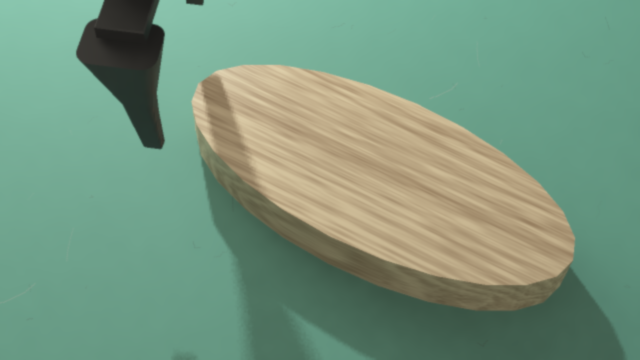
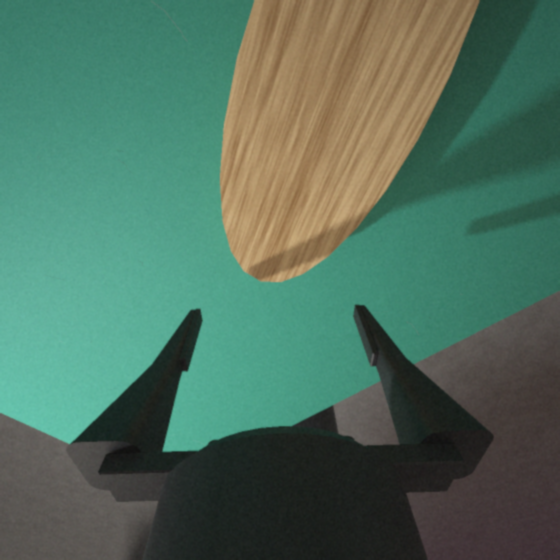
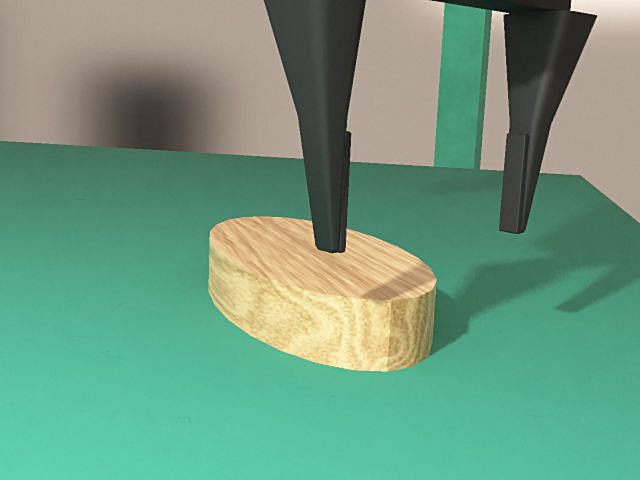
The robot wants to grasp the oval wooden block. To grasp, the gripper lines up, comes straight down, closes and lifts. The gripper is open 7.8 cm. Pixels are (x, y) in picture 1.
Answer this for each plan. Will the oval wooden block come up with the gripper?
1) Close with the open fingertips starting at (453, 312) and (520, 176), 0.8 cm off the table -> Yes.
